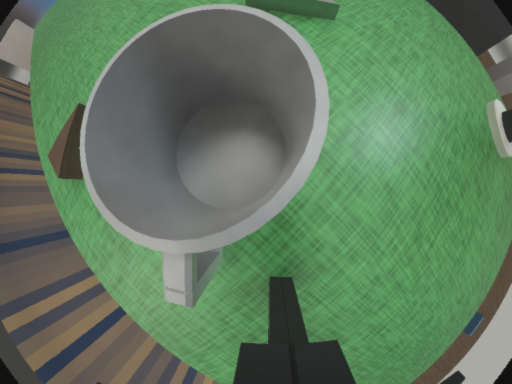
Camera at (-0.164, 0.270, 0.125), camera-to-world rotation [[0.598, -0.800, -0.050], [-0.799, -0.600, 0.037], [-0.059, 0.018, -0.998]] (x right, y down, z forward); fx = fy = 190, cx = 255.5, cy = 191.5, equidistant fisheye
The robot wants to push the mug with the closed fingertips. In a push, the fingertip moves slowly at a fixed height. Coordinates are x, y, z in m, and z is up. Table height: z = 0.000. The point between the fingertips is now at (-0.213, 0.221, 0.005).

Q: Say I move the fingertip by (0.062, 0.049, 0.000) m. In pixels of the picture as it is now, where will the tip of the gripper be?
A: (278, 171)

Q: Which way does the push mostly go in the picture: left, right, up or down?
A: up

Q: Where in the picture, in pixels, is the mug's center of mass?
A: (214, 150)

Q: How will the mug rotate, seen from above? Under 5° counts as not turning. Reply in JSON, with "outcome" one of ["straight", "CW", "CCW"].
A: {"outcome": "CCW"}
